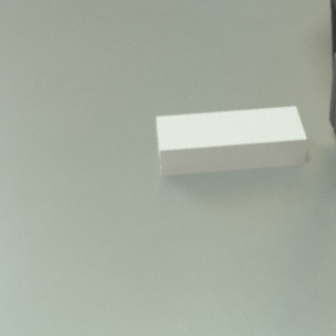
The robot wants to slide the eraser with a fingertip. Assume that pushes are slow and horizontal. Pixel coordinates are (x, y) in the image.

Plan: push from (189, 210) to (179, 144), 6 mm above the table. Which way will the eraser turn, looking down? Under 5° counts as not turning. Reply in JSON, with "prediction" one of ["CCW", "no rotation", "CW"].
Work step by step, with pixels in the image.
In the image, it goes mostly up.
The center of mass is at (230, 140).
The push's line passes left of the center of mass.
Pushing up, left of the center of mass, turns it clockwise.
Answer: {"prediction": "CW"}
